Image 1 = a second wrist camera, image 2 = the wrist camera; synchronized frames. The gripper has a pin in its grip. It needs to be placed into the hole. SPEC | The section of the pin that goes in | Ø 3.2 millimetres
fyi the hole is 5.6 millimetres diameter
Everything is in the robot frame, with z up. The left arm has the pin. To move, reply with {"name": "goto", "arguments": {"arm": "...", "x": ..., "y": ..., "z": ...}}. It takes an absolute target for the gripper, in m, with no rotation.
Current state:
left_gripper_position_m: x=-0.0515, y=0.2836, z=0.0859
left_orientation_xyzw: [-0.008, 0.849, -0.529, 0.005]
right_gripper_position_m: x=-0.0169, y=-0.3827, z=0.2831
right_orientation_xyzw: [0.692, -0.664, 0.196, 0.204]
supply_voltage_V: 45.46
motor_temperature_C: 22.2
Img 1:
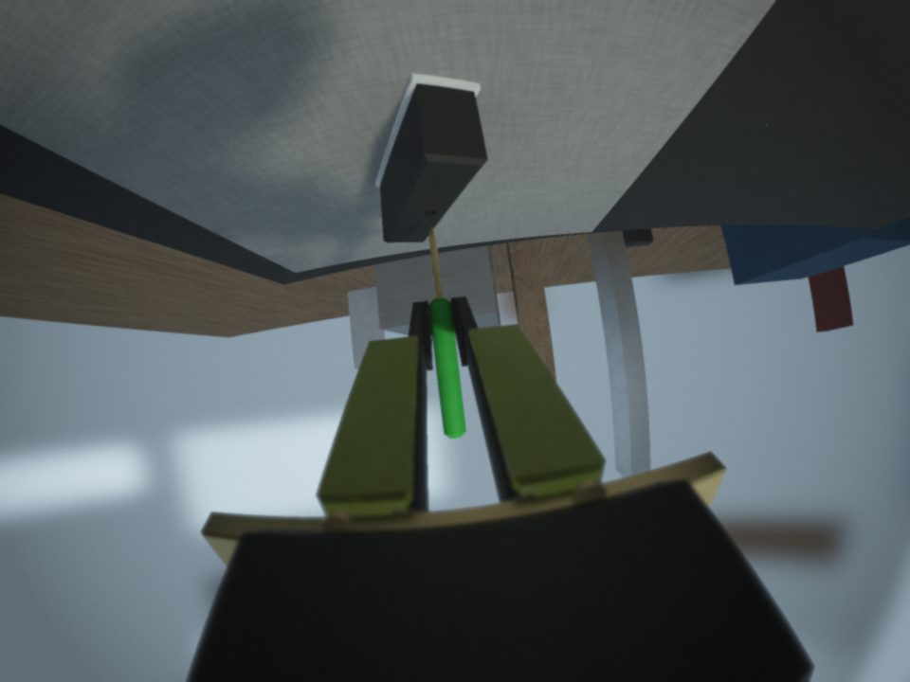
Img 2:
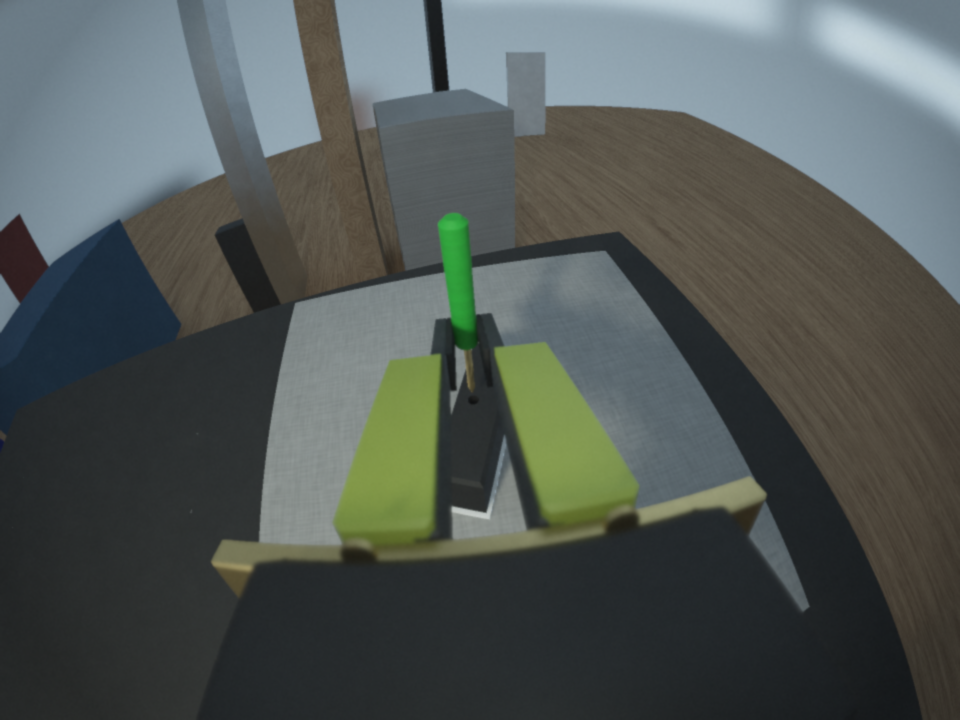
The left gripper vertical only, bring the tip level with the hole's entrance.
{"name": "goto", "arguments": {"arm": "left", "x": -0.0515, "y": 0.2836, "z": 0.0789}}
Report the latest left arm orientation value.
[-0.008, 0.849, -0.529, 0.005]
